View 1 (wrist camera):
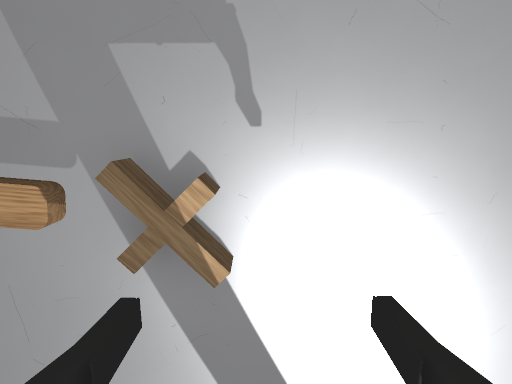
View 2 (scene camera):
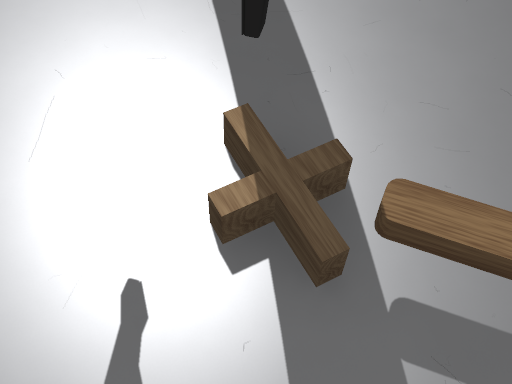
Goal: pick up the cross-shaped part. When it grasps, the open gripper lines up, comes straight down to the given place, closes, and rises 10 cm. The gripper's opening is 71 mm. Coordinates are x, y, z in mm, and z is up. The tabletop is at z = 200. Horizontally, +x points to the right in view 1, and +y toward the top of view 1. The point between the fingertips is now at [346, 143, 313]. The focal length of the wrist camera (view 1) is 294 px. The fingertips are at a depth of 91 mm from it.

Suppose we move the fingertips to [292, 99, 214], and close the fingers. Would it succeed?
No.

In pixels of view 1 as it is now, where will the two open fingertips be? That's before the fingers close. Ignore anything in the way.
[120, 284] and [227, 284]

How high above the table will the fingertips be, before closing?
14 mm
